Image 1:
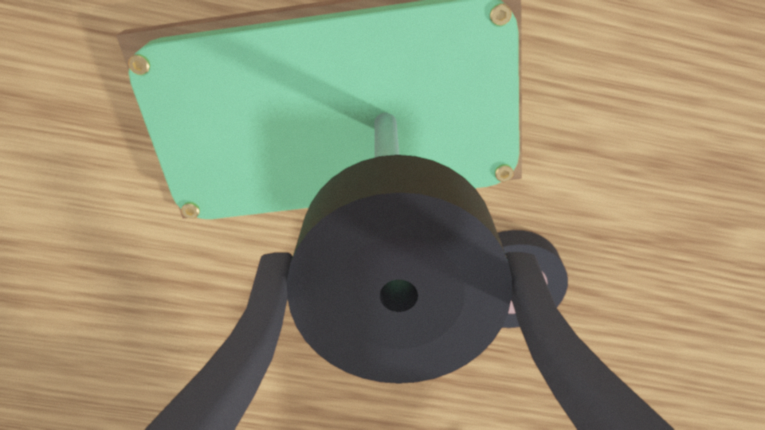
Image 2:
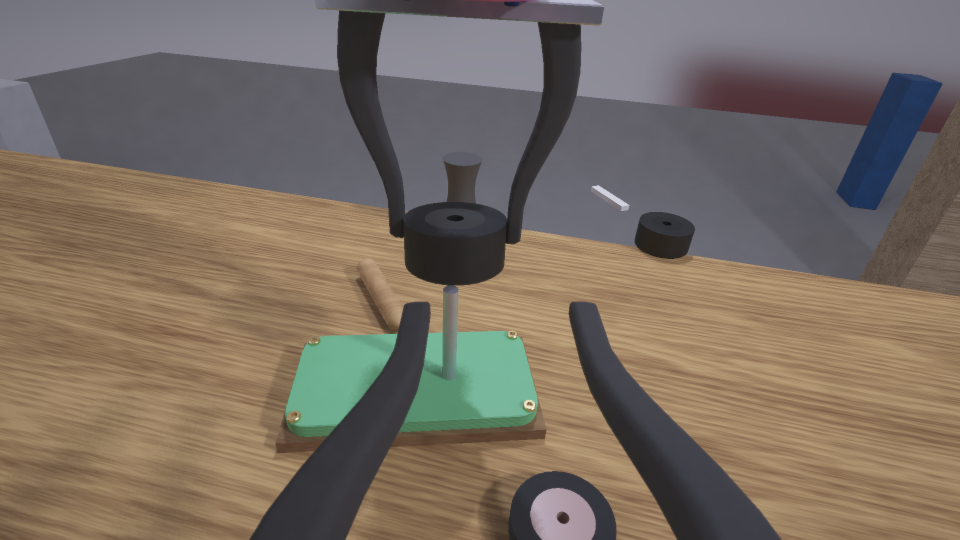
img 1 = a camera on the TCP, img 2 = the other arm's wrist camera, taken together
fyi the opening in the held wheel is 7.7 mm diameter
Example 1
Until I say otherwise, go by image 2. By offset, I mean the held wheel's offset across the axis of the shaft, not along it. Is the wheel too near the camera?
Yes
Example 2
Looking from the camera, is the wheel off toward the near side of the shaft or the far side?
Near side
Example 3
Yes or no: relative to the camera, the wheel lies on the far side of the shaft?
No
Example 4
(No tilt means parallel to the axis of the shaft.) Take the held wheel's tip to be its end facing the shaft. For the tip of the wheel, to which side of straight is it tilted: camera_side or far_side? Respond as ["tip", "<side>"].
["tip", "camera_side"]
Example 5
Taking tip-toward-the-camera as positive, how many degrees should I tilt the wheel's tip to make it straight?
-6 degrees
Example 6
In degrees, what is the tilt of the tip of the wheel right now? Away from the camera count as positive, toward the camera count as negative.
-6°
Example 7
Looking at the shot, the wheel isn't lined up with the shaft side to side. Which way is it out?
Right
